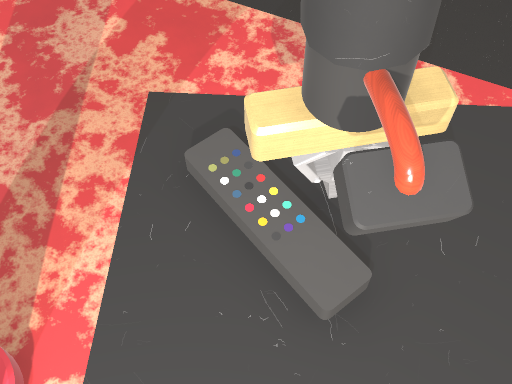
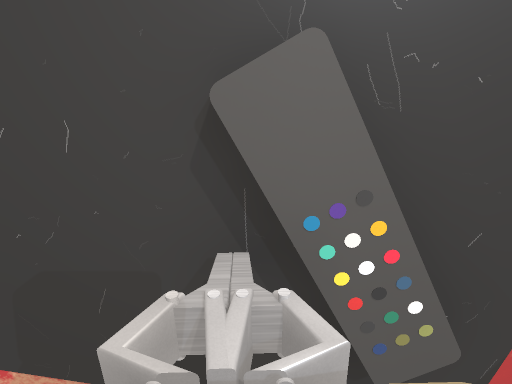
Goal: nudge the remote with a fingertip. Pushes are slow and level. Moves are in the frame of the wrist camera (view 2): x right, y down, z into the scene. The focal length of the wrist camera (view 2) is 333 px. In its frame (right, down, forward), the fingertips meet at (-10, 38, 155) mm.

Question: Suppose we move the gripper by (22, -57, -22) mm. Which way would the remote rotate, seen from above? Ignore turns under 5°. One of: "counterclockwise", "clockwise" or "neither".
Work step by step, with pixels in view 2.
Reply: The push goes from (234, 273) to (284, 142).
In view 2, it goes mostly up.
The center of mass is at (350, 236). Projected to the push's height, it's at (352, 241).
The push's line passes left of the center of mass.
Pushing up, left of the center of mass, turns it clockwise.
Answer: clockwise
